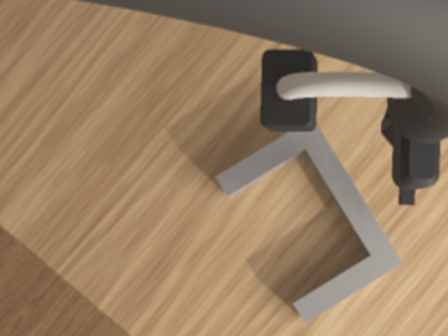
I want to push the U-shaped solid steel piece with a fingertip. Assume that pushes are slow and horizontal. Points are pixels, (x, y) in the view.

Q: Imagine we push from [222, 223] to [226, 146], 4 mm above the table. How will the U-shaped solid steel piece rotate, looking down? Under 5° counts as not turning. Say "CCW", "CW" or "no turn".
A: CW

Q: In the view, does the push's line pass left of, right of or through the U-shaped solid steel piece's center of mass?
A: Left of it
